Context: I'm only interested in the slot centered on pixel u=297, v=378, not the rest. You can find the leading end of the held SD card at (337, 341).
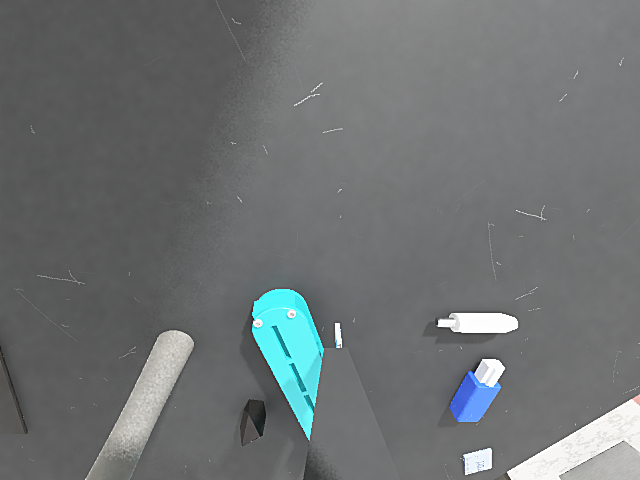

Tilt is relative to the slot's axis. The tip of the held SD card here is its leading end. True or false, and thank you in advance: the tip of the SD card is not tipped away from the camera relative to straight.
False
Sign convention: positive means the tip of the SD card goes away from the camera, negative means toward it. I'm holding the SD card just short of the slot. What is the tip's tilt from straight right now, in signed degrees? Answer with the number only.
4.5
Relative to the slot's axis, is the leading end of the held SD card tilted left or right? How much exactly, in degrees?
right, 5.1°
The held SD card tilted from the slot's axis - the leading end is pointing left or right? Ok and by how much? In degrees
right, 5.1°
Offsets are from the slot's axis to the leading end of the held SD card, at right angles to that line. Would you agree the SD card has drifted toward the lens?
Yes
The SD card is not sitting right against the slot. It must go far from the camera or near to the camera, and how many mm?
Far from the camera, by 26 mm.
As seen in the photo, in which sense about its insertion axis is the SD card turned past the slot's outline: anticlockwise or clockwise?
clockwise
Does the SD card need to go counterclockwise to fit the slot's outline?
Yes
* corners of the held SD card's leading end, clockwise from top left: (335, 322), (339, 322), (339, 359), (336, 359)
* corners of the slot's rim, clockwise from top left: (288, 364), (293, 362), (307, 391), (301, 392)
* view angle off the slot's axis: 52.7°
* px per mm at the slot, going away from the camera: 1.2
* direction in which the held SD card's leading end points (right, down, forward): [0.00, -0.37, 0.93]
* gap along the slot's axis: 2 mm
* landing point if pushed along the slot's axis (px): (337, 338)
